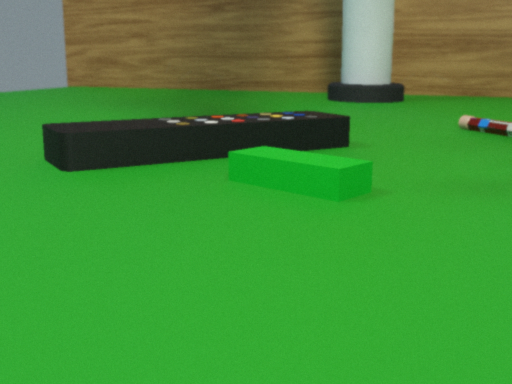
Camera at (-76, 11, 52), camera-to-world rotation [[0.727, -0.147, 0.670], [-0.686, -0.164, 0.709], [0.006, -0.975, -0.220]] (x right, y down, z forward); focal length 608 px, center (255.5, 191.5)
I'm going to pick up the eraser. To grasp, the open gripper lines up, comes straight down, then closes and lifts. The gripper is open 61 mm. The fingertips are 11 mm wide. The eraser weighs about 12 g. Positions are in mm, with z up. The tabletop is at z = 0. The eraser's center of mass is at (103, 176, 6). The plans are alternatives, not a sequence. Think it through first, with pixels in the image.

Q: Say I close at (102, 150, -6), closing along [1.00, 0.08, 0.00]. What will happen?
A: Open fingertips: (295, 228) and (387, 199)
Their height above the table: -6 mm
Way in: a finger hits the table at (377, 184).
Answer: A finger hits the table on the way in.

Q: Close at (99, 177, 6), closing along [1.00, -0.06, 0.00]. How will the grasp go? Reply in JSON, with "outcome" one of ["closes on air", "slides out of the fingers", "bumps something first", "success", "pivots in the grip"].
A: Open fingertips: (229, 182) and (341, 164)
Their height above the table: 6 mm
Way in: clear.
The fingers overlap it by 6 mm from their tips.
Width at the pads: 23 mm
Once gripped, the pads press on it about 5° from head-on.
Weight: about 12 g
Center of mass: (297, 171), 0 mm horizontally from the middle of where it's gripped
The pads can hold that.
Answer: {"outcome": "success"}
